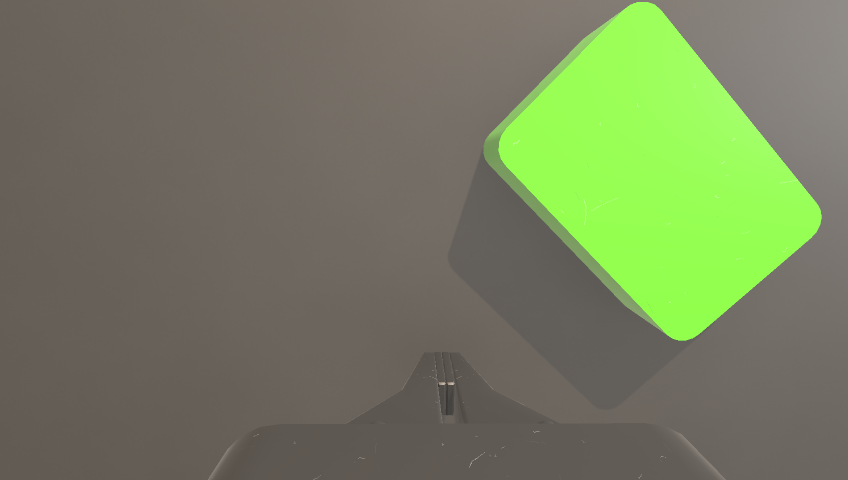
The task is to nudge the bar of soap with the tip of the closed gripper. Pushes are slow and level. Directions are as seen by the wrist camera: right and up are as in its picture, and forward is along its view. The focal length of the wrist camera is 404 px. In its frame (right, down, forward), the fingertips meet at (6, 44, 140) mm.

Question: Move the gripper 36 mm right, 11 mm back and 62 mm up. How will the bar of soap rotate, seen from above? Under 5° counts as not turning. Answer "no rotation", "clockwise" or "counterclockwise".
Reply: clockwise
